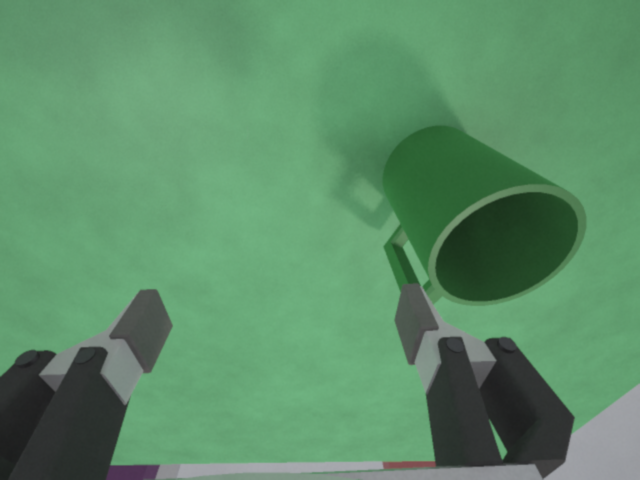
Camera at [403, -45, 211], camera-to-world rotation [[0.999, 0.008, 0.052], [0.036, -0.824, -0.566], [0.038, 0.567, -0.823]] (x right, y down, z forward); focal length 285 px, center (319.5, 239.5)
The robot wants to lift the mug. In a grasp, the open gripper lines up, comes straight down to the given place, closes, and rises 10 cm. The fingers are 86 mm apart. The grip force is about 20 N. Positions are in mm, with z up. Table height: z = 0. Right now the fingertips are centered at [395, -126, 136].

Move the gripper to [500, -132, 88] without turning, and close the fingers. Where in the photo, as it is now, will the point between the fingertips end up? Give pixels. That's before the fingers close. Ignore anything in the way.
[482, 245]

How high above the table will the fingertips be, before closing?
88 mm

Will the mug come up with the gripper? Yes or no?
Yes
